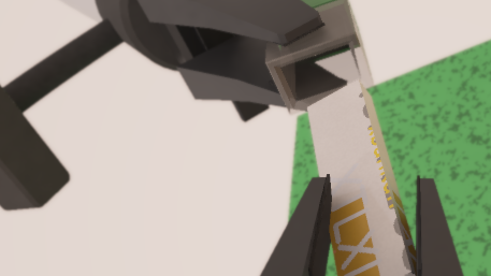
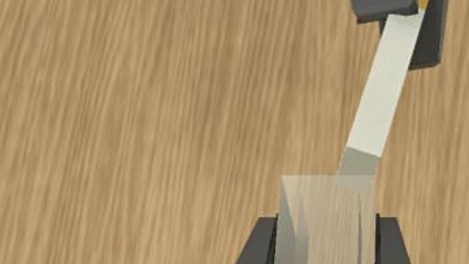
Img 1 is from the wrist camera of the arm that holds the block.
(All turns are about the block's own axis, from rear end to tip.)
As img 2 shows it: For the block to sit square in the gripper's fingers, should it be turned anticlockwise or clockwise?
Anticlockwise
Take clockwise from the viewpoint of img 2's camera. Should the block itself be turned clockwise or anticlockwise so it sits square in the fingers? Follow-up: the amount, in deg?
Anticlockwise, 26°
